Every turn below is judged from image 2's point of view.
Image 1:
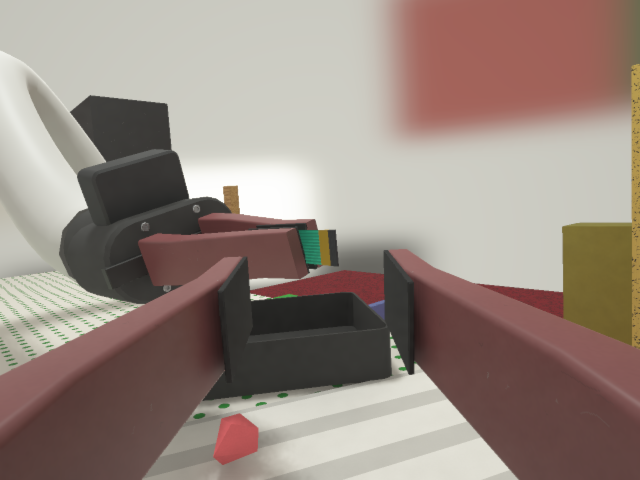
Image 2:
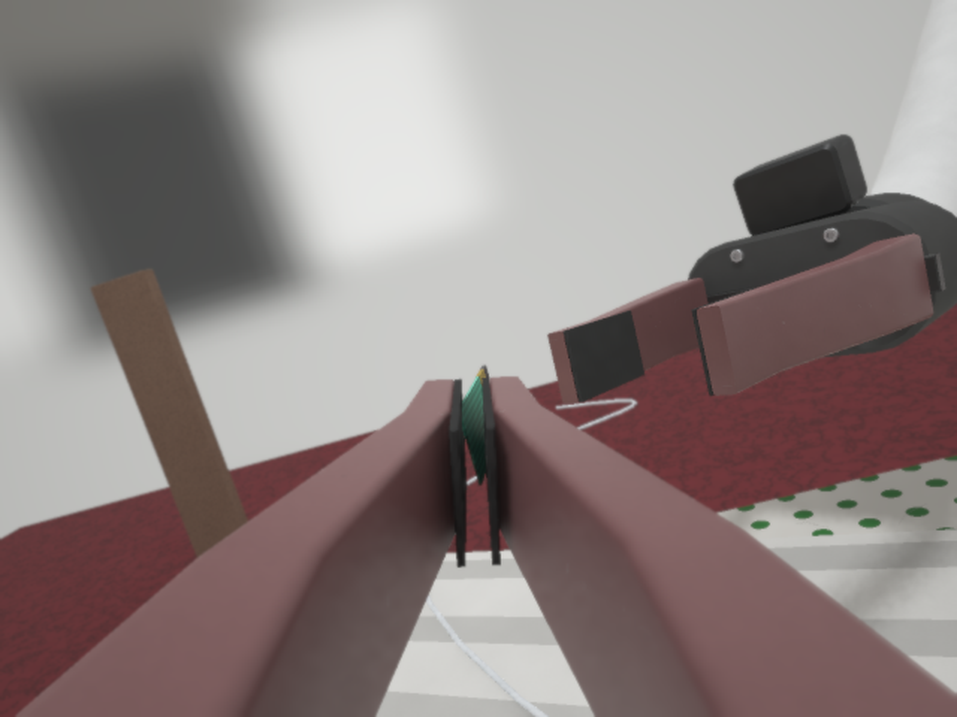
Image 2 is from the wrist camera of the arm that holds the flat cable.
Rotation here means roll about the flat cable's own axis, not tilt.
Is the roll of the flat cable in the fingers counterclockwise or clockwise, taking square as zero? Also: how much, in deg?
13° counterclockwise
